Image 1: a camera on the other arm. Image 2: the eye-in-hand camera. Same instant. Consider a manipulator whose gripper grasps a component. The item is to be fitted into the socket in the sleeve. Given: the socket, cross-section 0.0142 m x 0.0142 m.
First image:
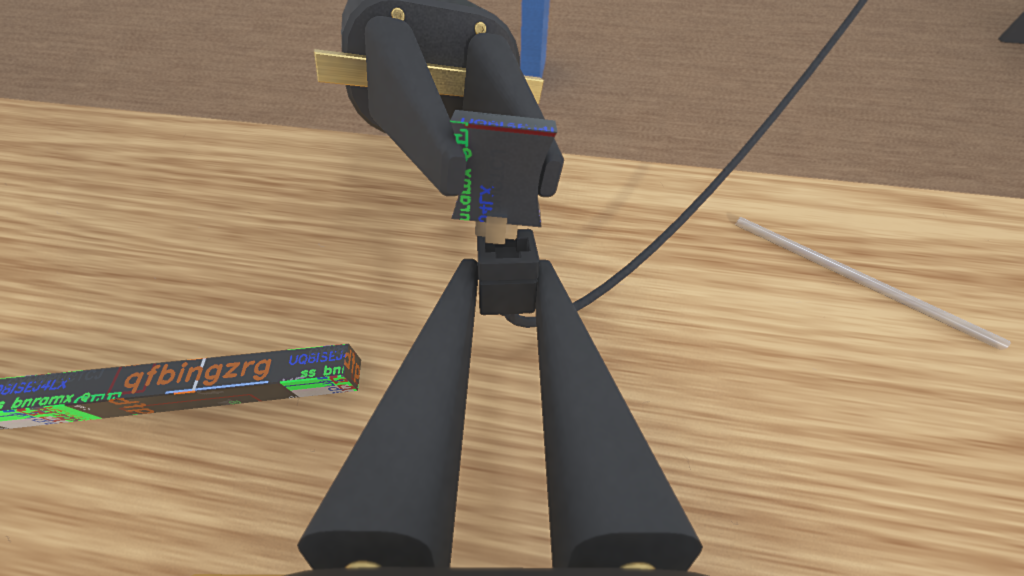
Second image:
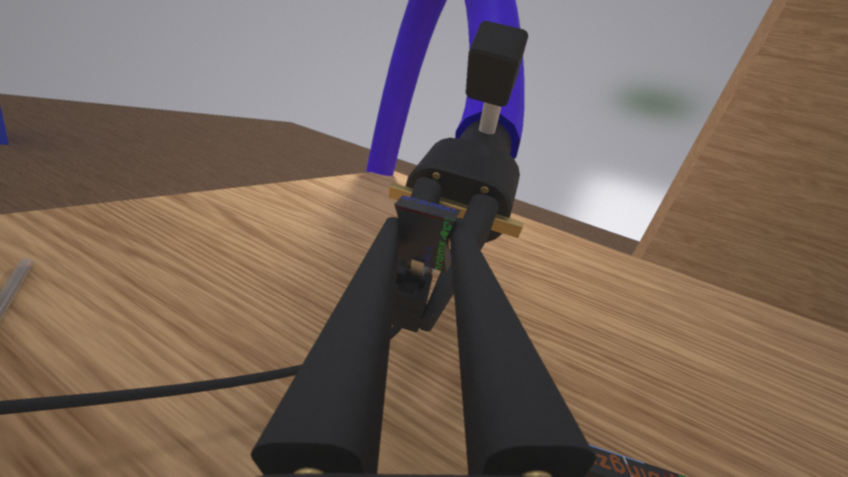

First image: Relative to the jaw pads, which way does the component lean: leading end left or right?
right
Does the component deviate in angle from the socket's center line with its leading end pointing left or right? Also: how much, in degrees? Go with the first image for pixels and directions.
left, 4 degrees
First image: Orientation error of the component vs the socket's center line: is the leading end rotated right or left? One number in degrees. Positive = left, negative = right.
4
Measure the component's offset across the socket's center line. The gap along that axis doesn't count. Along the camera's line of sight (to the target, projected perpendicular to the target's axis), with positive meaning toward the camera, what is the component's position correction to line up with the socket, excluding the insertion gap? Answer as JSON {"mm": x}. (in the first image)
{"mm": -3.8}
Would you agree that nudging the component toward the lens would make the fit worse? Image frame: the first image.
Yes
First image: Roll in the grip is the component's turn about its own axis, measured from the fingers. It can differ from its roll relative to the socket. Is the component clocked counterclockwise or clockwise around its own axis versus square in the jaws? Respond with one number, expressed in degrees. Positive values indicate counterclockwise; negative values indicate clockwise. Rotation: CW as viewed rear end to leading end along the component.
-20
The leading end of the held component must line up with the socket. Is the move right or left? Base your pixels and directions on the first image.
right
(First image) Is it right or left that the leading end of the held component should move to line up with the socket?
right
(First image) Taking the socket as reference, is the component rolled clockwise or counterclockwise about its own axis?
clockwise
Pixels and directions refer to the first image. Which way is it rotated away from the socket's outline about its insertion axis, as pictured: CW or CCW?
CW
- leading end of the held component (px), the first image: (496, 232)
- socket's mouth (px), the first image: (506, 244)
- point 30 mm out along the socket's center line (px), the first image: (509, 153)
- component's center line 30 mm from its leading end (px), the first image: (503, 132)
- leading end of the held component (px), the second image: (421, 268)
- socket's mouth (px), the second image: (409, 281)
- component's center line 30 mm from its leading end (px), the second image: (426, 213)
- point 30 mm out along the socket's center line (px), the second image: (418, 230)
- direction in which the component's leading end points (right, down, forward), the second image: [-0.09, 0.81, 0.58]
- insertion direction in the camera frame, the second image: [-0.15, 0.80, 0.59]
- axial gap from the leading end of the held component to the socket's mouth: 6.9 mm
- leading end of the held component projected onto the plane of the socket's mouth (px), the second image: (418, 279)
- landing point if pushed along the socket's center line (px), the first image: (496, 251)
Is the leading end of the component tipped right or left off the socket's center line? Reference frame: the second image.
right
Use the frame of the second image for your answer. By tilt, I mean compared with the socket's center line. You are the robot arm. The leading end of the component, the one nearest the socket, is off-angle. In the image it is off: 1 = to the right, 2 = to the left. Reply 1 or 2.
1
